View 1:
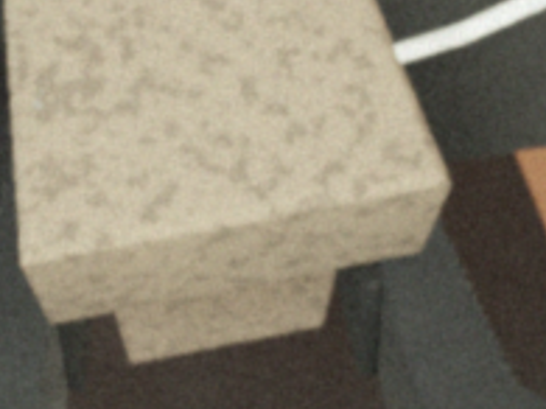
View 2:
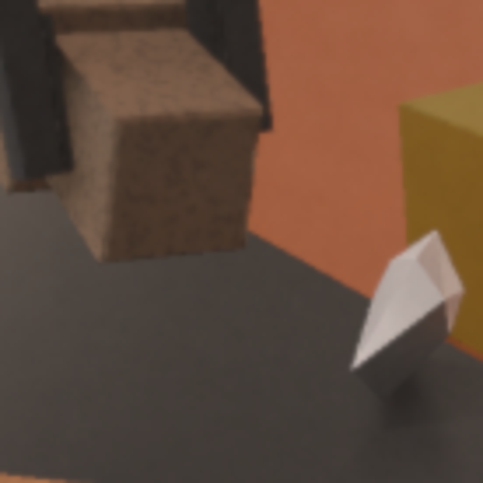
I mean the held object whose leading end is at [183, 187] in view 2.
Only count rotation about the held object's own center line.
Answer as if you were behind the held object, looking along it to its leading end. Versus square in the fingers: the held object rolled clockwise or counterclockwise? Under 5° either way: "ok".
Counterclockwise

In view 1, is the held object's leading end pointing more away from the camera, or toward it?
Away
